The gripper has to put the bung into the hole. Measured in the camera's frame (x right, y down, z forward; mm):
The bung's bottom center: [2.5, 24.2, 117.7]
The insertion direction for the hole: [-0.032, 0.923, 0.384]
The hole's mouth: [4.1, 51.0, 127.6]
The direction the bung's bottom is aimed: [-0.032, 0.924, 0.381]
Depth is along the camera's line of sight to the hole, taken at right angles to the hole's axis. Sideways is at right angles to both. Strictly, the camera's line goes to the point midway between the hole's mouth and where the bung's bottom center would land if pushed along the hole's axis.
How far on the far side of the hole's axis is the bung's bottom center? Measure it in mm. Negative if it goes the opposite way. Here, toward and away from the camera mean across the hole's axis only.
+1.0
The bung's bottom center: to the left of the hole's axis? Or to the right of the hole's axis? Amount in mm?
2.6 mm left
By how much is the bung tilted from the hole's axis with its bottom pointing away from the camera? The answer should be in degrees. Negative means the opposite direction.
0
